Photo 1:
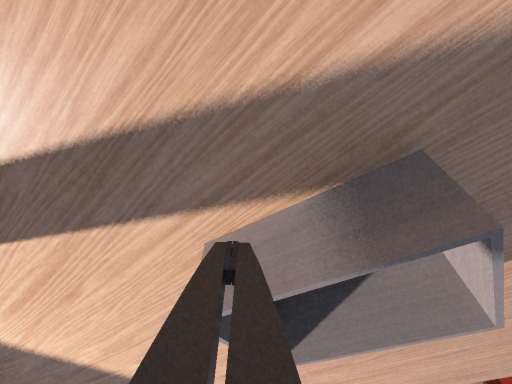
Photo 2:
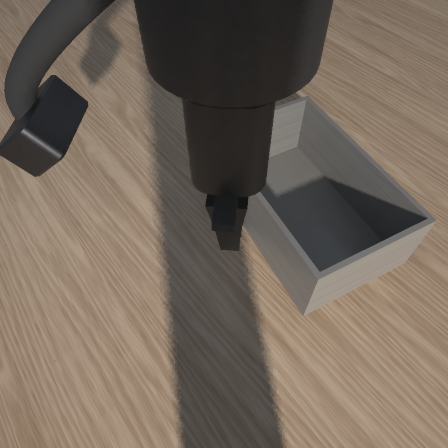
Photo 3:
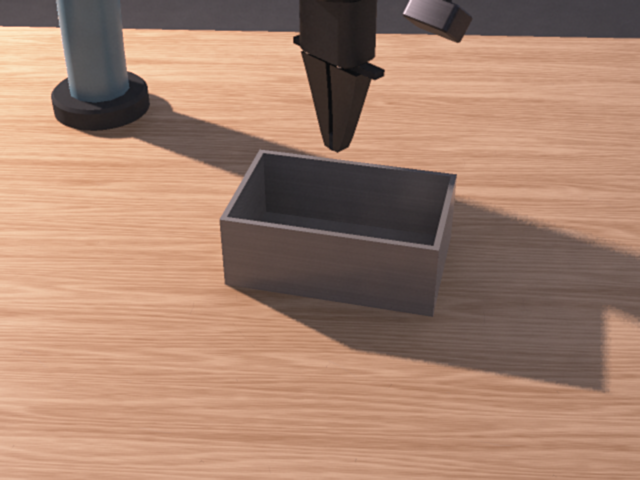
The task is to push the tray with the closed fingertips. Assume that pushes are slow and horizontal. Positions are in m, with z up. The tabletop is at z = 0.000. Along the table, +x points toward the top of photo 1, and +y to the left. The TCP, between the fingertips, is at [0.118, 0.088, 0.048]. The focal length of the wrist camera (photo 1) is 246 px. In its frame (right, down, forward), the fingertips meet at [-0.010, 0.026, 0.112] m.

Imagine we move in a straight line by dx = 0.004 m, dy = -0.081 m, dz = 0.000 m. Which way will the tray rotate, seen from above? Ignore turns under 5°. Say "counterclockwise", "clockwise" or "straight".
clockwise

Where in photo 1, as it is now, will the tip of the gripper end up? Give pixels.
[415, 245]
